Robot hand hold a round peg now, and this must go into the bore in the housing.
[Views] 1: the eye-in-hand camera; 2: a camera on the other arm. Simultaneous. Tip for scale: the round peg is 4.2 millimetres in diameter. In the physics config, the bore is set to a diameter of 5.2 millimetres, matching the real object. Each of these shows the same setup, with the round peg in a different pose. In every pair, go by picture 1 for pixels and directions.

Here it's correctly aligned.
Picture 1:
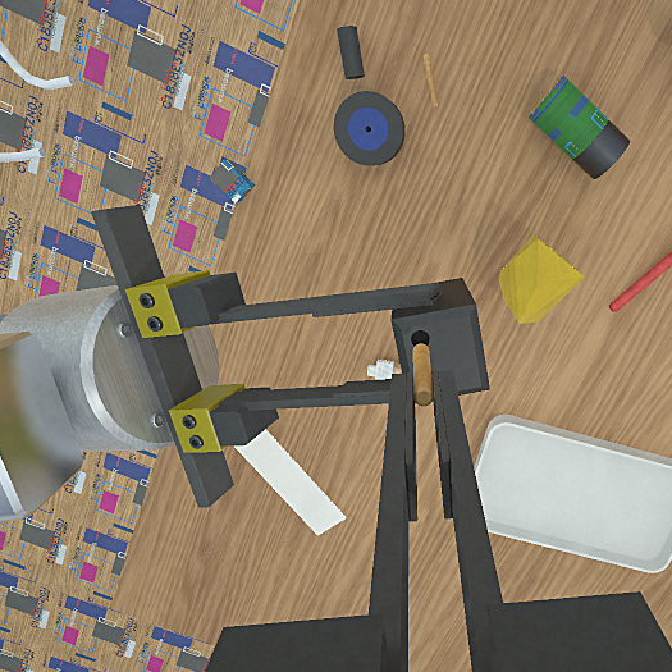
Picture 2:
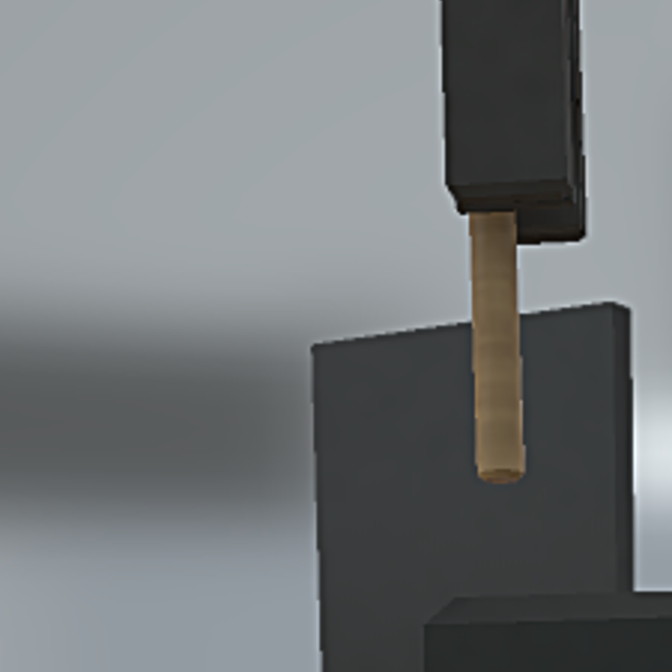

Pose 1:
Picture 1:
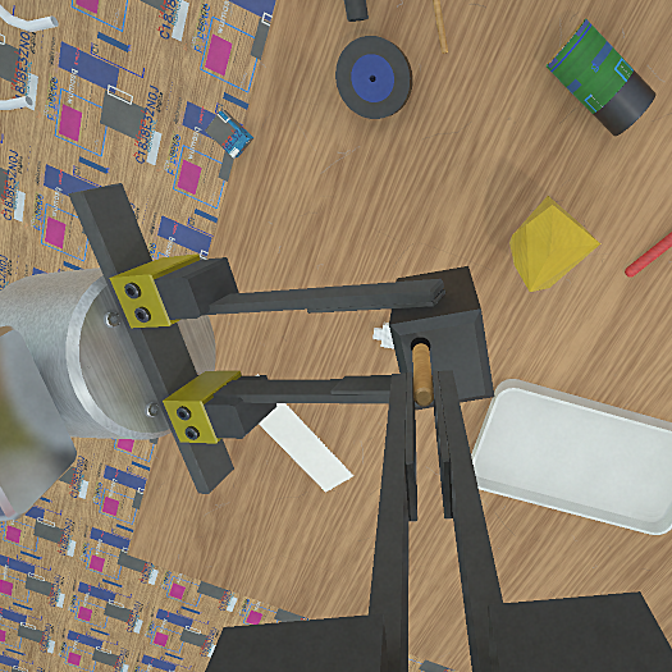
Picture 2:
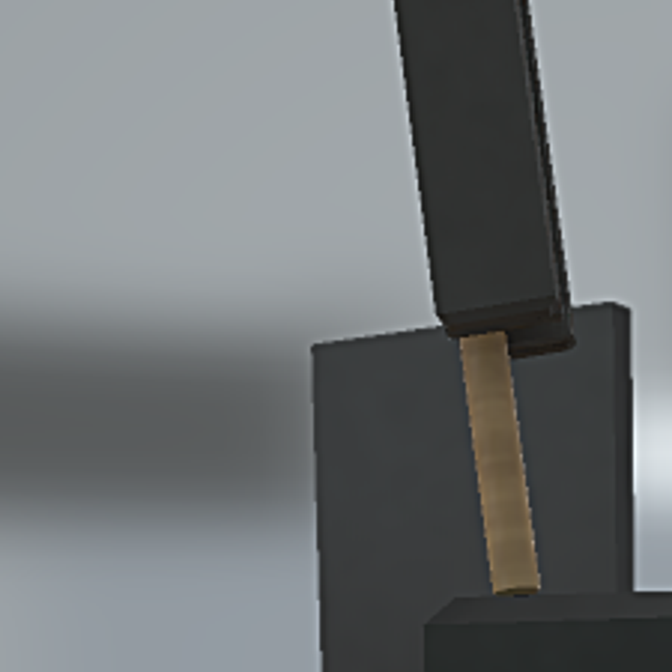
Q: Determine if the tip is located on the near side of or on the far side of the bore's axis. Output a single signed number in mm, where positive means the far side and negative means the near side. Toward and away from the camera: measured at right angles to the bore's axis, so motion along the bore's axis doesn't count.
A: 1.1
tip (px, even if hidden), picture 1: [421, 350]
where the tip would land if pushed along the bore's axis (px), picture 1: [421, 350]
